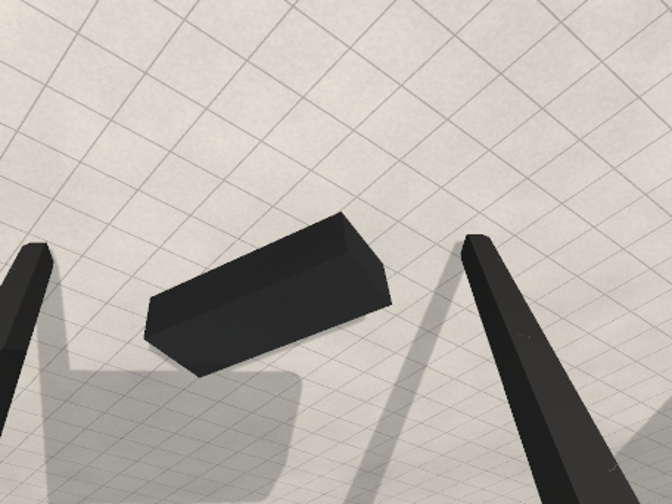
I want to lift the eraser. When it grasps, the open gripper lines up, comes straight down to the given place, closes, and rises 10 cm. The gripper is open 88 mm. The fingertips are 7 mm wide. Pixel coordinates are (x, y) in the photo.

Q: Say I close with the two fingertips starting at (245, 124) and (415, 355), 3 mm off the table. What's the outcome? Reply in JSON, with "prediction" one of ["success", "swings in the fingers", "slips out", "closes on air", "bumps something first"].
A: {"prediction": "success"}
